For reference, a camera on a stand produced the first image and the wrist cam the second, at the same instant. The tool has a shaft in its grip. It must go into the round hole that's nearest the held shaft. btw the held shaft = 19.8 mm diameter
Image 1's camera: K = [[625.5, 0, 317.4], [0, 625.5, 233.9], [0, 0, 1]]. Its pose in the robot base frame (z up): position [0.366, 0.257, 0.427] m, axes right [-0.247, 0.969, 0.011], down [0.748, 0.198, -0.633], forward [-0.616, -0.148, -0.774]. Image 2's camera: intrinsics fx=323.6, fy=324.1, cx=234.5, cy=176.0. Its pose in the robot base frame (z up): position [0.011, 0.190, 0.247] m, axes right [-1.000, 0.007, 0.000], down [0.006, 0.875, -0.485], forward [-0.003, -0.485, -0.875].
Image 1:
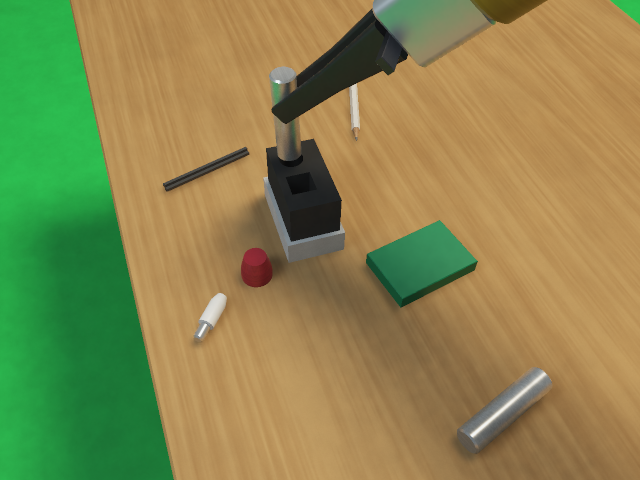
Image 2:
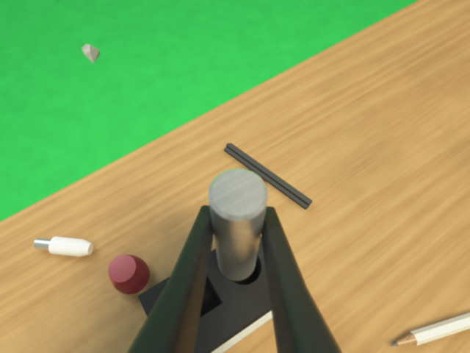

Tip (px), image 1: [289, 153]
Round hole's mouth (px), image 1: [291, 158]
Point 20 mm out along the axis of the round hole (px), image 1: [290, 140]
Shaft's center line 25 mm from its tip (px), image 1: [287, 130]
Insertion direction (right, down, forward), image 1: [-0.01, 0.63, 0.77]
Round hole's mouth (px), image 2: [243, 266]
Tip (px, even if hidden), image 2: [236, 262]
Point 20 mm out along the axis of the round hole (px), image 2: [244, 256]
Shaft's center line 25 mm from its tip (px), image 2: [237, 246]
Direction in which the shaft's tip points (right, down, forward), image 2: [0.00, 0.52, 0.85]
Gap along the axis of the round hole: 0.9 cm
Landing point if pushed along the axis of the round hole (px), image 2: [236, 266]
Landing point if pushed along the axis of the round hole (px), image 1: [289, 161]

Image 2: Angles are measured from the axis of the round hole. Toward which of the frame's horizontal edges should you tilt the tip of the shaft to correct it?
Toward the top edge

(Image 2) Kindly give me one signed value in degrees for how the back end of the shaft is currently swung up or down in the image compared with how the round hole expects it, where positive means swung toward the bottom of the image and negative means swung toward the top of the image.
-2°

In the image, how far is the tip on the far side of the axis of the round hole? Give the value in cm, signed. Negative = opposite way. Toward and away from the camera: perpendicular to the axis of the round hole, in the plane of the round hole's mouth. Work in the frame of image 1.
-0.4
